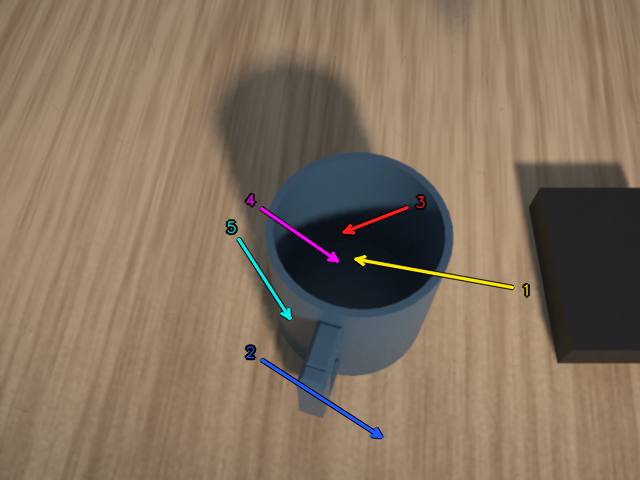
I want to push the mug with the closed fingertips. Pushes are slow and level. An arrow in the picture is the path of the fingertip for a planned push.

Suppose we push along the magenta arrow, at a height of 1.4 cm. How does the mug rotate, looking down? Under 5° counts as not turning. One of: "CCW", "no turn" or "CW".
CW
